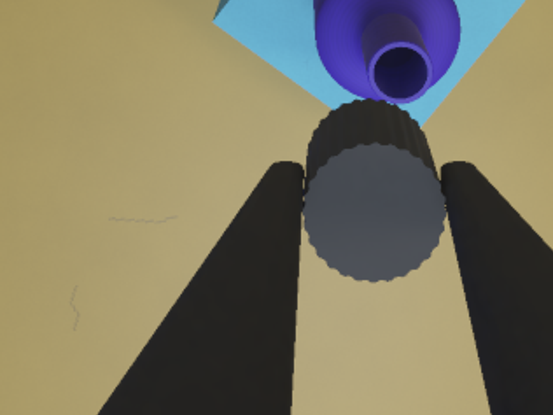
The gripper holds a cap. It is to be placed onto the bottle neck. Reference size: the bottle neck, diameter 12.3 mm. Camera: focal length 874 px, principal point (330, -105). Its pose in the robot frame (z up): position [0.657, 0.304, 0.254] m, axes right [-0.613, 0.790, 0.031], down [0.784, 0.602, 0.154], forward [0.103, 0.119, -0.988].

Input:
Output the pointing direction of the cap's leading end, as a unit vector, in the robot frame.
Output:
[0.04, 0.07, -1.00]
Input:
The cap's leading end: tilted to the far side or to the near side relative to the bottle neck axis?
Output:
far side
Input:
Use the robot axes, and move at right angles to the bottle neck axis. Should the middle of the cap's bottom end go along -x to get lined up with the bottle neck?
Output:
yes
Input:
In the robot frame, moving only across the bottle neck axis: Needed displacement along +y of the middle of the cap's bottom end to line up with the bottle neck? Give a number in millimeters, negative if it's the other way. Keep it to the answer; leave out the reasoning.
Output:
6
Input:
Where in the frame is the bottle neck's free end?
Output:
(400, 73)
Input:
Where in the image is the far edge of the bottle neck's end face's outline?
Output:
(407, 103)
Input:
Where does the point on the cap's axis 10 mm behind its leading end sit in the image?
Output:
(371, 186)
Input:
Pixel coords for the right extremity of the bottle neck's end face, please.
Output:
(433, 65)
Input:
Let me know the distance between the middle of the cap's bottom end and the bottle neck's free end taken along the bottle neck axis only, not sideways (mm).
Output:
32
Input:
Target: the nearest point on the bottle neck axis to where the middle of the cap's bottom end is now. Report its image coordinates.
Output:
(424, 150)
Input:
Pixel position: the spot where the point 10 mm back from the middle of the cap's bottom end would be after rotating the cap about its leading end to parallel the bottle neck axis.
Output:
(373, 191)
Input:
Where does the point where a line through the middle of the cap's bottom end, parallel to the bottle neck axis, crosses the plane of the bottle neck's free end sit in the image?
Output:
(355, 79)
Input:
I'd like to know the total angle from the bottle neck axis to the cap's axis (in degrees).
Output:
5
